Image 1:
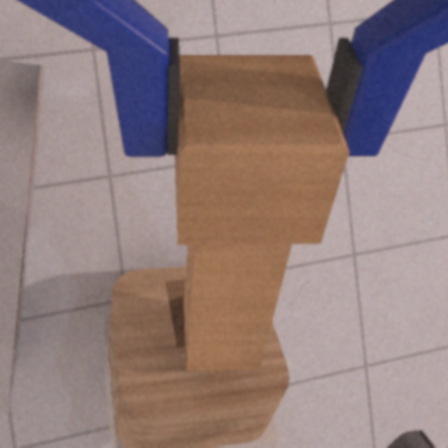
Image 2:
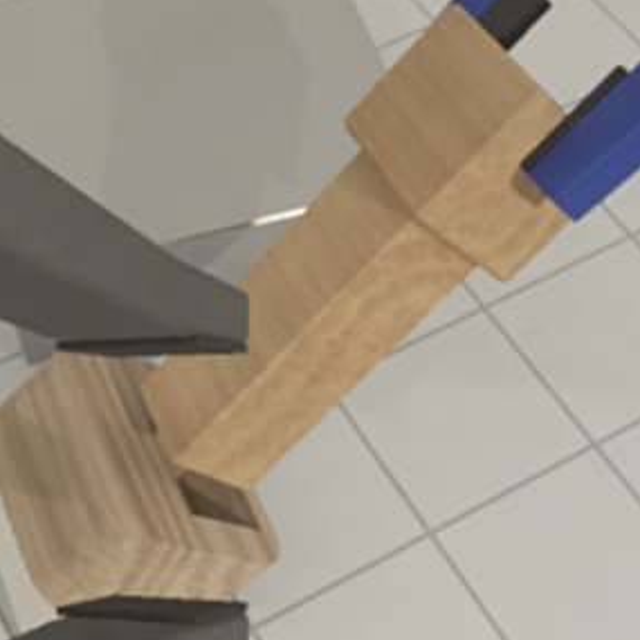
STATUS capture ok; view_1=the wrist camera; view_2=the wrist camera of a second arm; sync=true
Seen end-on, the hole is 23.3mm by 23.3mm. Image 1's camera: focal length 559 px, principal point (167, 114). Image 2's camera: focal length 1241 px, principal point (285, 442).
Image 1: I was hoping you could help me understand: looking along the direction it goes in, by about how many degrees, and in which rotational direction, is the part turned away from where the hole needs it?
8° clockwise

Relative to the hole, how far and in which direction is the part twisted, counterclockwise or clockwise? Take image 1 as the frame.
It's twisted 8° clockwise.

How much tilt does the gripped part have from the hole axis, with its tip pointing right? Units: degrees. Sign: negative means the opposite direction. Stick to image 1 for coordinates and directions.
5

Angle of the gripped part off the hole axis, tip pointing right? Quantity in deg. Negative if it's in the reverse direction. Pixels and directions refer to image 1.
5

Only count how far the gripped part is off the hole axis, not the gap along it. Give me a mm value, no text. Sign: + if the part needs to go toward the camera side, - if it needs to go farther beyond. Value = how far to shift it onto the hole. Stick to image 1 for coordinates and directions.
-11.9

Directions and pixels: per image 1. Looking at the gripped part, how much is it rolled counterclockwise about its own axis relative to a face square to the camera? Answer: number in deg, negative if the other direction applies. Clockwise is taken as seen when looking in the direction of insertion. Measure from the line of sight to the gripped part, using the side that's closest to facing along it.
13

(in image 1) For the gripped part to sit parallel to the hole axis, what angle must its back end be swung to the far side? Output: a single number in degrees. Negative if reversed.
4
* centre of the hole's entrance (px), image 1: (206, 309)
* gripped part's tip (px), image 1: (220, 334)
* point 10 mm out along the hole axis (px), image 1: (211, 291)
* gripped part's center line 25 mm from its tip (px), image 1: (227, 287)
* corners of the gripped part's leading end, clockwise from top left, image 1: (184, 303), (250, 302), (260, 369), (186, 370)
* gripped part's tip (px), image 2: (193, 439)
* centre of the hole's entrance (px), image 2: (206, 476)
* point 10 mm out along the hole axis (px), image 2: (241, 447)
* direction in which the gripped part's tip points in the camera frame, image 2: [-0.67, 0.66, 0.34]
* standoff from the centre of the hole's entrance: 8.3 mm
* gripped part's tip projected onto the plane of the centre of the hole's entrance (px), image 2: (163, 464)
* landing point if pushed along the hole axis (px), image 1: (215, 349)
